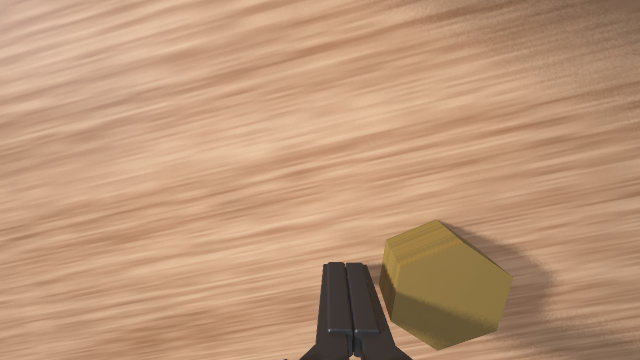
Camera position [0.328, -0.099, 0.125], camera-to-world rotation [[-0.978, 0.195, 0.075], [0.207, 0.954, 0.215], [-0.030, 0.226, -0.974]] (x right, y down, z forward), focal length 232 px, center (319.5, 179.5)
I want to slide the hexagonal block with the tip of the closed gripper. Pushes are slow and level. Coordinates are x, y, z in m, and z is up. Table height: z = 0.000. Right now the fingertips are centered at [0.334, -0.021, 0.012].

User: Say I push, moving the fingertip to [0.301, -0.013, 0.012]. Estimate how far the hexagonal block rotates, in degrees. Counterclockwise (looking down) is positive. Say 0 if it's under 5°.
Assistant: 0

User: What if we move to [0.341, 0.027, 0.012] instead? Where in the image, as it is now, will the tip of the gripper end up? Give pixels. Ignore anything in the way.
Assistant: [348, 343]

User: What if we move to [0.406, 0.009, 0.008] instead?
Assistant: [238, 330]

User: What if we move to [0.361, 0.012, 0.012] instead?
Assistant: [310, 327]
